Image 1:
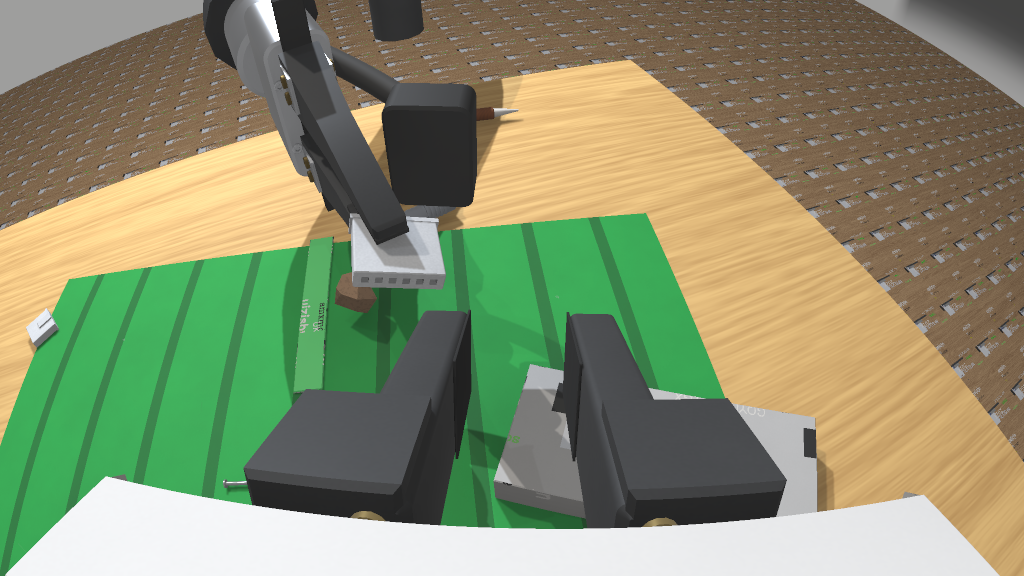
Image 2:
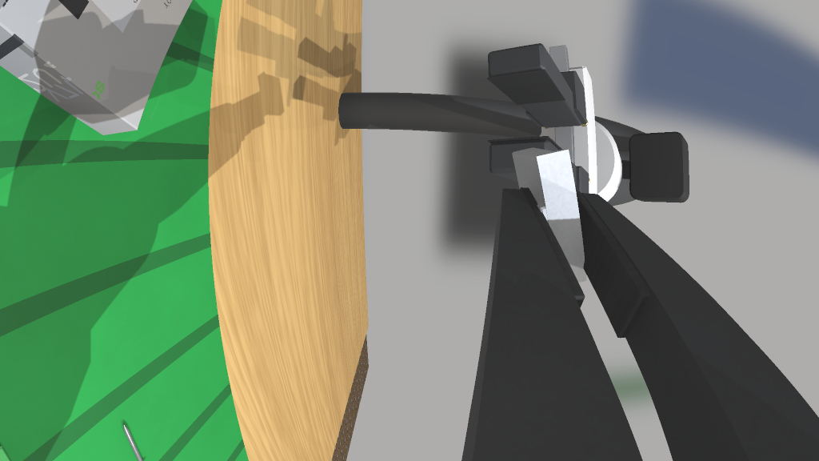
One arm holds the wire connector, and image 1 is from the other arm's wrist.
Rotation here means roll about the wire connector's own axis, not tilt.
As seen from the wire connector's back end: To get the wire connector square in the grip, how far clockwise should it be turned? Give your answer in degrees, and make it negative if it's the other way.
16
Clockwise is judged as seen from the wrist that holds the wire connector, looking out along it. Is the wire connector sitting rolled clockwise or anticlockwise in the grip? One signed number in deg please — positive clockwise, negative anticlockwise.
-16
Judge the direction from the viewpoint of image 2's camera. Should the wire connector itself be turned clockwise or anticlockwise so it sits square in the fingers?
Clockwise
